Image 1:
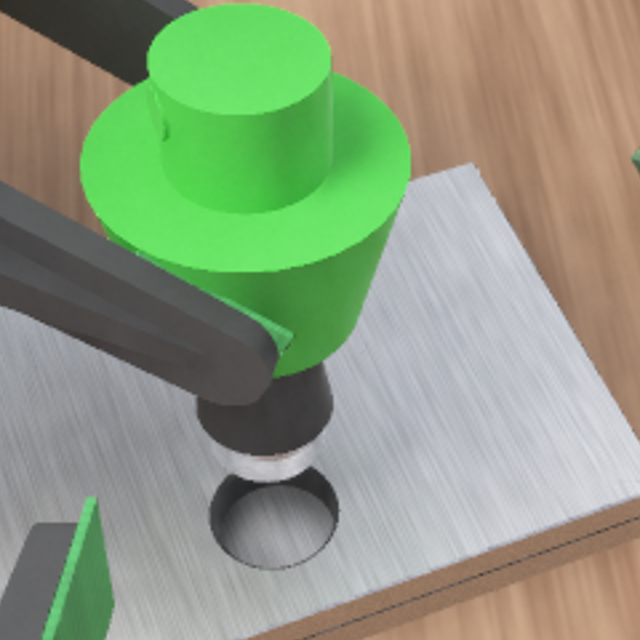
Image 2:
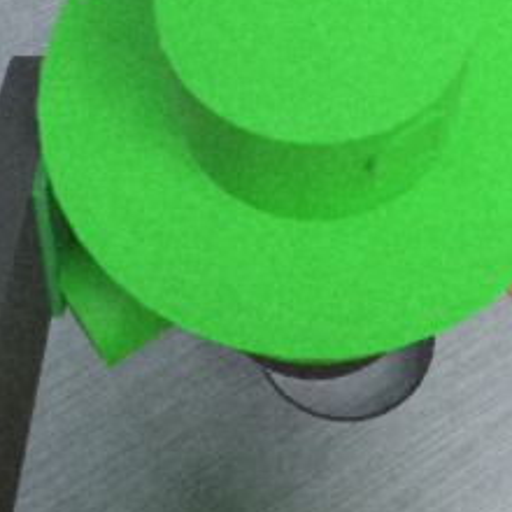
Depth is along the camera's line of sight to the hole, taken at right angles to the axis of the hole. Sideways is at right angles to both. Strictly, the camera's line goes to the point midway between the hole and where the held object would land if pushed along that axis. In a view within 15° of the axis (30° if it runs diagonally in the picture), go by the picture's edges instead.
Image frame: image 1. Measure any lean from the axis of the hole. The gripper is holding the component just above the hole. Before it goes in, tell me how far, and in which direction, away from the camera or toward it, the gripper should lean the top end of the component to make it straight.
5.5 degrees, toward the camera
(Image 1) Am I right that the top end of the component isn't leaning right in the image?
No
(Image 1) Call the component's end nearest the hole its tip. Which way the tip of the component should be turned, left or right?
It should be turned to the right.
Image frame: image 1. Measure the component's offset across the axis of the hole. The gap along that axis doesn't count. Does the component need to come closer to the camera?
Yes.
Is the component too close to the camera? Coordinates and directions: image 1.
No.
